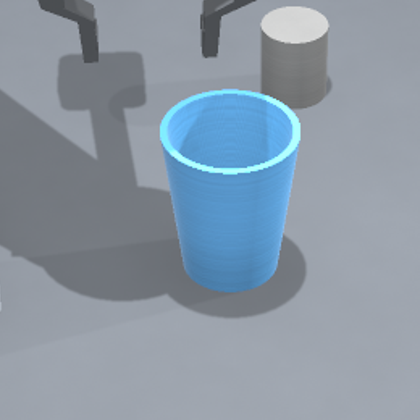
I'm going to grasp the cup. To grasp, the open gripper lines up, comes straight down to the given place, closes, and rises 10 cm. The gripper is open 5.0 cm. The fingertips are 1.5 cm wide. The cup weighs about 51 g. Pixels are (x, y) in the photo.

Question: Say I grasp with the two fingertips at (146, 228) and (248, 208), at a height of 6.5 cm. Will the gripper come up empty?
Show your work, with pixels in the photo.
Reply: Way in: a finger hits the cup at (244, 170).
Answer: Yes
